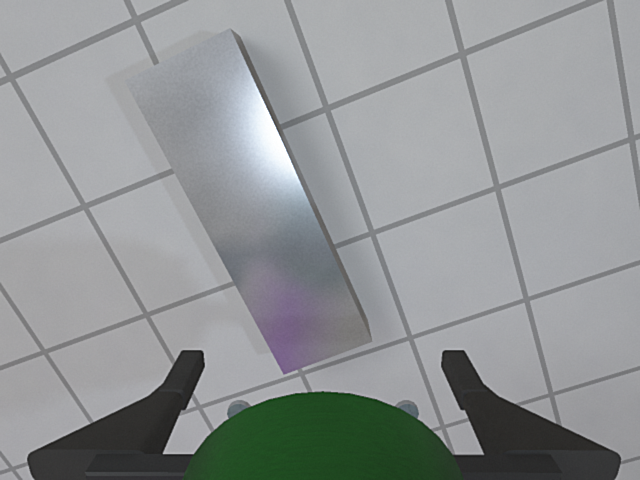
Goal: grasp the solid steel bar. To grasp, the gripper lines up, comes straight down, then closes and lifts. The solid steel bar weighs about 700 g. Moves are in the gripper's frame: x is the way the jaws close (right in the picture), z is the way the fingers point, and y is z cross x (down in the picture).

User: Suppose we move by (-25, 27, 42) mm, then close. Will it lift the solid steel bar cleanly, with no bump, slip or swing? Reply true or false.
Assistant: false

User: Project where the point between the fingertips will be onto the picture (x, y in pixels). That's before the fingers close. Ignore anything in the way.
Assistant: (266, 356)

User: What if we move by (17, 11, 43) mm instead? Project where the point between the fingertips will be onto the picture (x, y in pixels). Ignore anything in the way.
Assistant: (361, 322)

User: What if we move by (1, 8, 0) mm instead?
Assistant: (327, 379)

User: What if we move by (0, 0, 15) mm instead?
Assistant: (322, 334)

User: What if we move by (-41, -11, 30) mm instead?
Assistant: (218, 288)

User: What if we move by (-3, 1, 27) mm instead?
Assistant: (314, 321)

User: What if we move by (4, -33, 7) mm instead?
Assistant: (335, 258)
